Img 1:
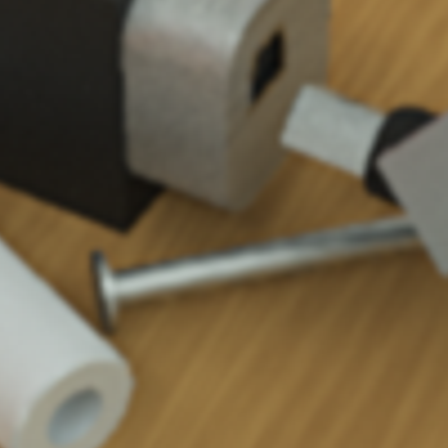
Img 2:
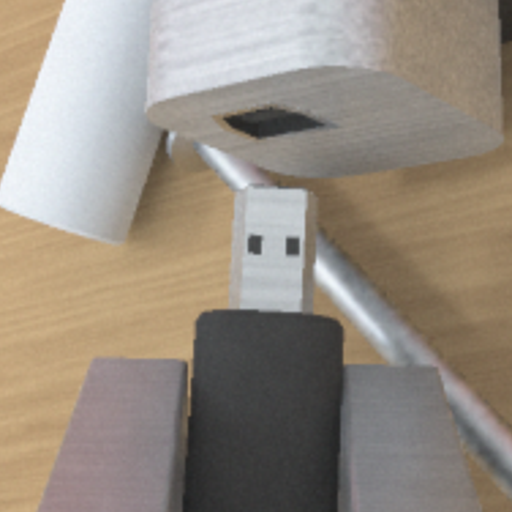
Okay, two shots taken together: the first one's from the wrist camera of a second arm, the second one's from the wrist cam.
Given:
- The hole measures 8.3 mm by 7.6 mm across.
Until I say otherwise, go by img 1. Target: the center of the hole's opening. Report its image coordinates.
(267, 64)
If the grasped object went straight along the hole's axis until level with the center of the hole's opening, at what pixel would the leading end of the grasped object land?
(259, 98)
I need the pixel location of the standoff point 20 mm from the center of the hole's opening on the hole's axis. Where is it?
(415, 118)
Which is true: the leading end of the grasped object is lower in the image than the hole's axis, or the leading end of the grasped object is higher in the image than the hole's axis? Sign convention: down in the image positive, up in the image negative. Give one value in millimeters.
4.2
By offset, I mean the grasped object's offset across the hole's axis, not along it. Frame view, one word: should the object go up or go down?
up
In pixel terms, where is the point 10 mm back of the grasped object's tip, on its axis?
(374, 142)
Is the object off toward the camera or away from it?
away
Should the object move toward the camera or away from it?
toward
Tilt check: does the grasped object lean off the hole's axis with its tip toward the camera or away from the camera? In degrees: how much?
away, 2°
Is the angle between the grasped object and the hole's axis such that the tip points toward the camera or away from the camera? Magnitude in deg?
away, 2°
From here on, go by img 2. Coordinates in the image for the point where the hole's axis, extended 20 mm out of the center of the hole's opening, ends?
(265, 334)
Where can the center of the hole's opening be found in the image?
(270, 122)
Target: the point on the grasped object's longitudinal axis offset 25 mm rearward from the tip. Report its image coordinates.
(262, 462)
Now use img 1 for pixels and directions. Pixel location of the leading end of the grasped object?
(302, 113)
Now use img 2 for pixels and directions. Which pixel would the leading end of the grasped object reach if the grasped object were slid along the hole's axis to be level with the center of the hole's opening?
(277, 135)
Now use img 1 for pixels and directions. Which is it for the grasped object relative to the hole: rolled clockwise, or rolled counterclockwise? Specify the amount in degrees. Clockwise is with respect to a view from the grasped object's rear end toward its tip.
clockwise, 37°
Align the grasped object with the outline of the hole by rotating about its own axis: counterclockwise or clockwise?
counterclockwise
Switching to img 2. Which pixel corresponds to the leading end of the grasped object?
(276, 194)
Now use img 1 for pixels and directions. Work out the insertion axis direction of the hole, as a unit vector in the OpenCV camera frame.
[-0.86, -0.34, 0.37]
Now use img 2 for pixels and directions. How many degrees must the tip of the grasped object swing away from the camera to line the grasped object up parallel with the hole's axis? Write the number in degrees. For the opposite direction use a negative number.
1
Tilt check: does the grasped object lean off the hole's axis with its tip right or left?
right
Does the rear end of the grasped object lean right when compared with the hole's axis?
no
